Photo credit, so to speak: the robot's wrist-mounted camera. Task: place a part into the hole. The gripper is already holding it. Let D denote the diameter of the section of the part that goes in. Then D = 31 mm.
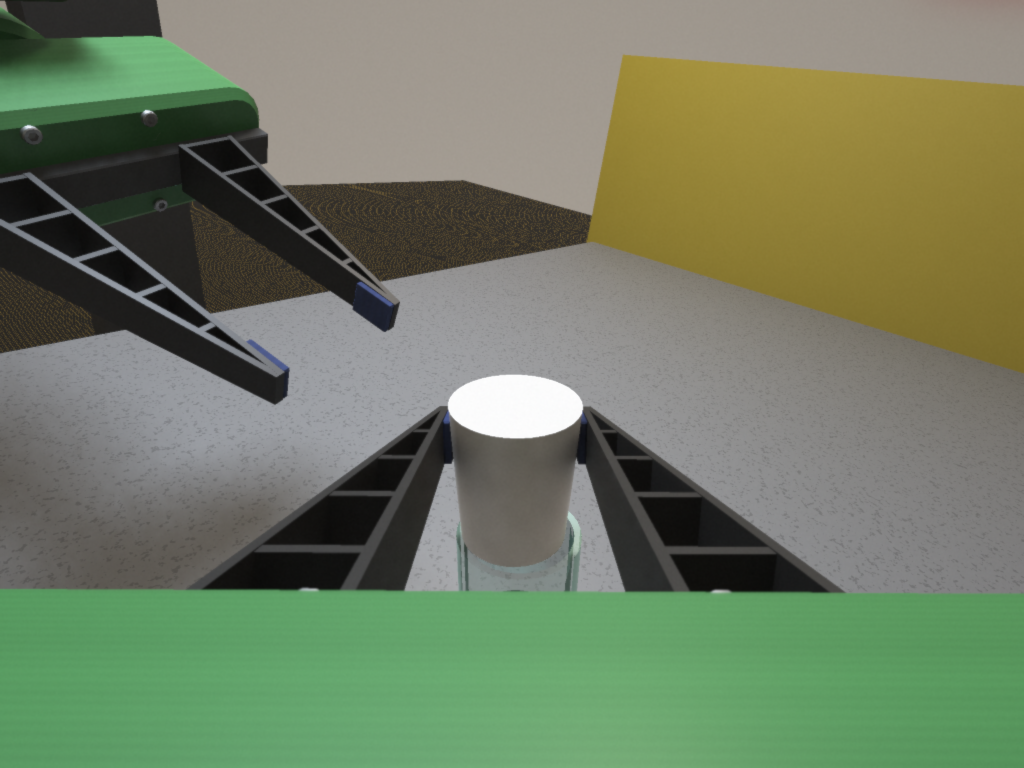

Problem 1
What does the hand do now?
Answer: Shift the part 1.6 mm to the right and 2.1 mm further from the camera. Then slide it straight in.
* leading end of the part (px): [513, 528]
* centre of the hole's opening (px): [518, 531]
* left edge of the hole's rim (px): [464, 530]
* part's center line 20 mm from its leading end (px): [514, 468]
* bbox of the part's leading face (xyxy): [461, 496, 565, 566]
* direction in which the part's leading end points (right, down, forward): [-0.01, 0.90, 0.43]
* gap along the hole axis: 2.9 mm
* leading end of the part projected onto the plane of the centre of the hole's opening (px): [513, 536]
